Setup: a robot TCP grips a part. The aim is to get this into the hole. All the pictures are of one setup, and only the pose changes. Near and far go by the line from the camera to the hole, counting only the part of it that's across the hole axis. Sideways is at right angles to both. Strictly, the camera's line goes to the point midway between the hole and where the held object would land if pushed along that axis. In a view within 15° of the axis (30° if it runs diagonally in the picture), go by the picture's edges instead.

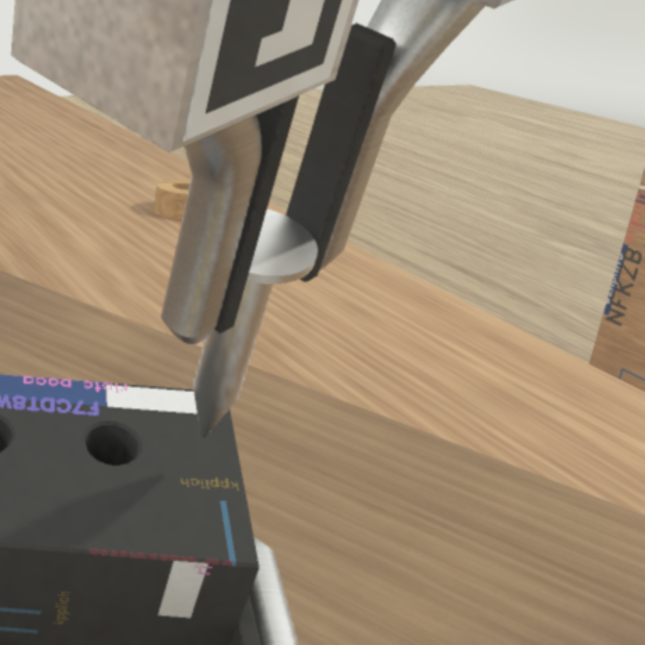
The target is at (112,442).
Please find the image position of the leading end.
(203,435)
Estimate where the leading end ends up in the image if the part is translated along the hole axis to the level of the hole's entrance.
(196,457)

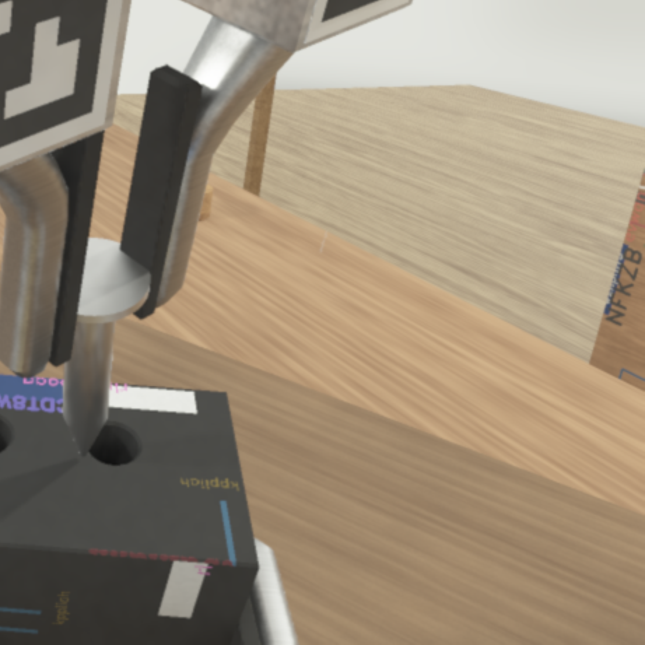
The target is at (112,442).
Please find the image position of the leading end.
(83,454)
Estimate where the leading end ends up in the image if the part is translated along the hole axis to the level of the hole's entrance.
(82,457)

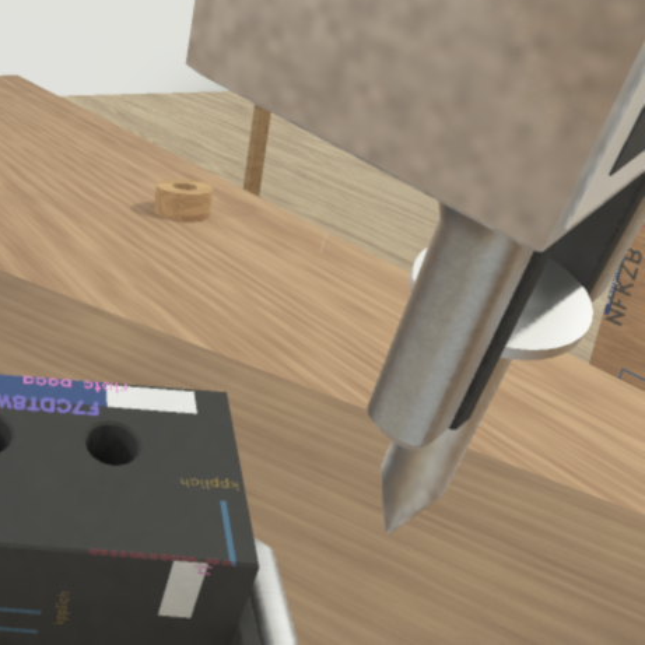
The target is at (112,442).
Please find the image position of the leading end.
(388,529)

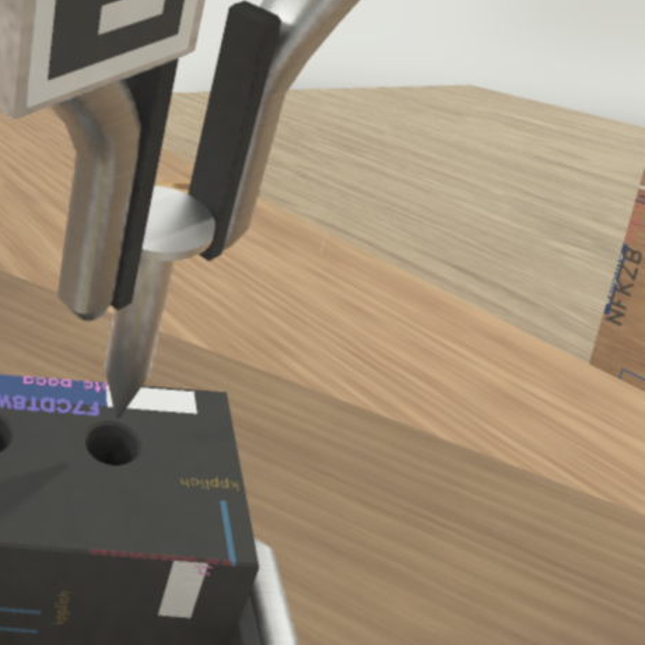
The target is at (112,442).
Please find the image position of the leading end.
(117,415)
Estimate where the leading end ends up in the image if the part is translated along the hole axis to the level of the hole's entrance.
(112,442)

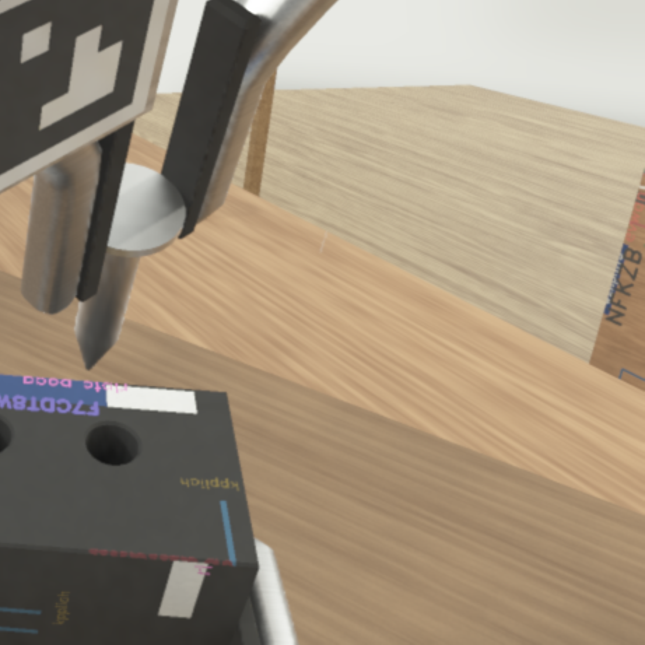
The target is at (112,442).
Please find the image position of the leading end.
(88,367)
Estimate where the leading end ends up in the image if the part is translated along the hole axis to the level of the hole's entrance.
(80,414)

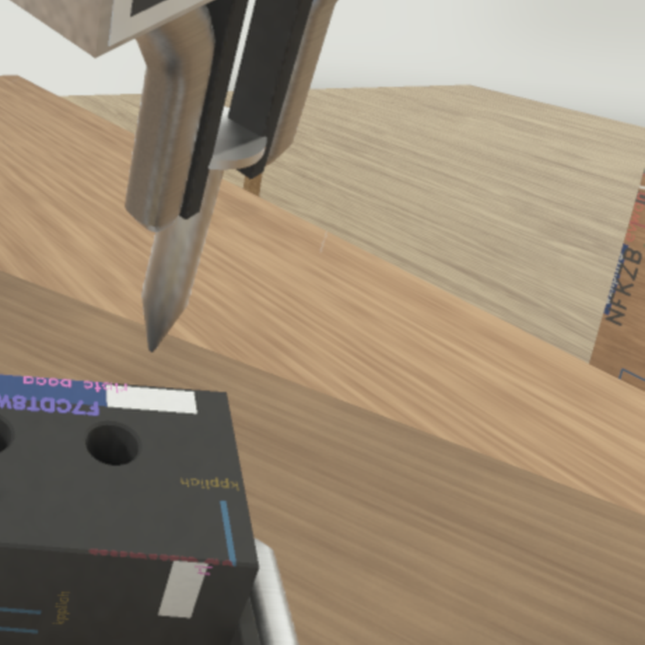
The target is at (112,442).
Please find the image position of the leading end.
(151,350)
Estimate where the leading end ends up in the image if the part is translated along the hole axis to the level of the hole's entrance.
(134,428)

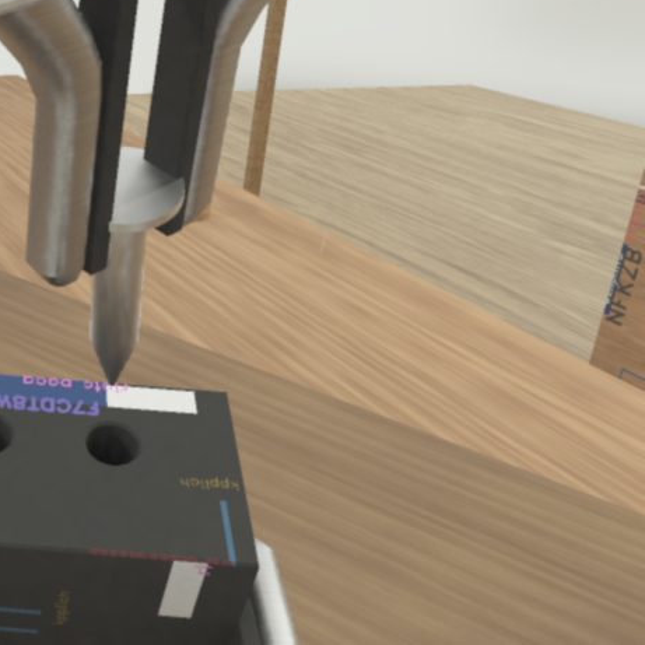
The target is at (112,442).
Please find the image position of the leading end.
(111,383)
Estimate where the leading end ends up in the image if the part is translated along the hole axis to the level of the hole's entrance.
(99,450)

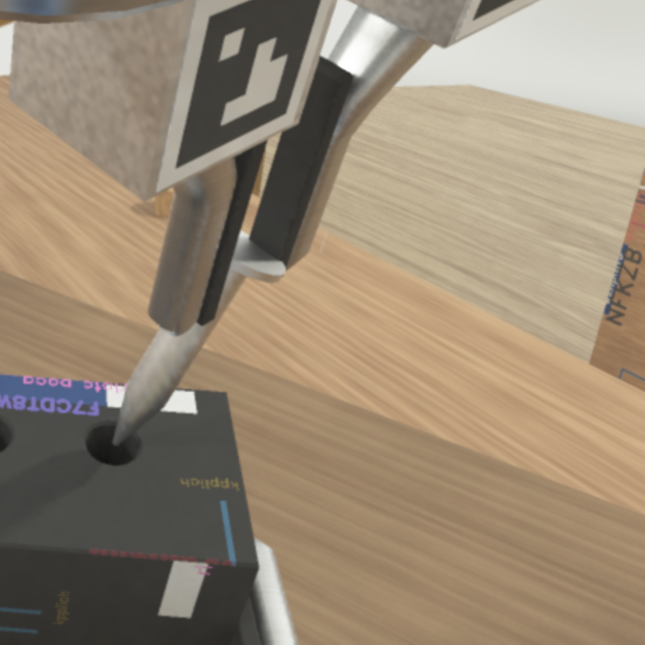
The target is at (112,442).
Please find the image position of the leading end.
(115,443)
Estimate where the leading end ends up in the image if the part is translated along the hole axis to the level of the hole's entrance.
(115,445)
